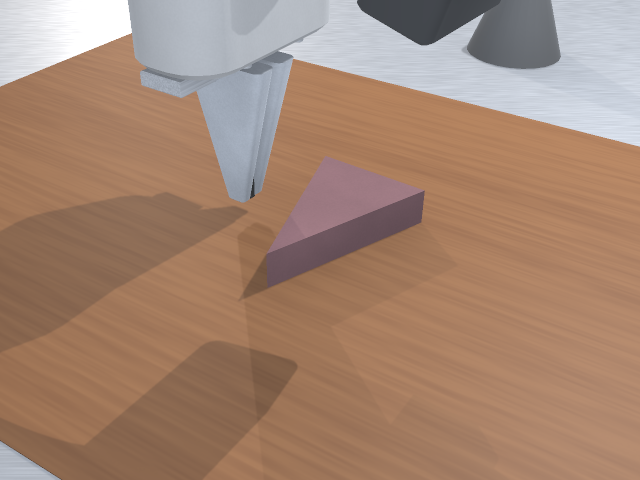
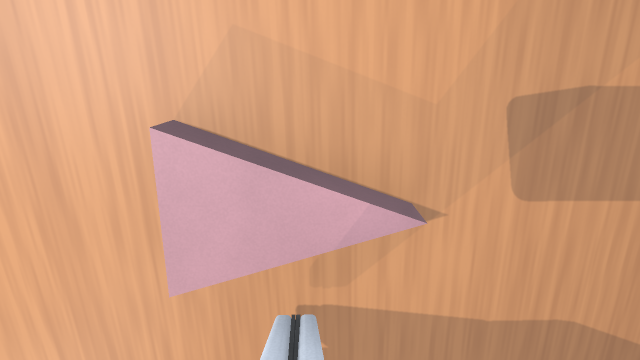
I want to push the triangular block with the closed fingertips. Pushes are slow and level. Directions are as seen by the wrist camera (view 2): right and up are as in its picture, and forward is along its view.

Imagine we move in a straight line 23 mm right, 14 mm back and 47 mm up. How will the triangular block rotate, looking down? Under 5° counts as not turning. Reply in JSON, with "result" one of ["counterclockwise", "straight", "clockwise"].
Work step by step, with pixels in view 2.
The push goes from (296, 323) to (366, 193).
In view 2, it goes mostly up.
The center of mass is at (255, 209).
The push's line passes right of the center of mass.
Pushing up, right of the center of mass, turns it counterclockwise.
Answer: {"result": "counterclockwise"}
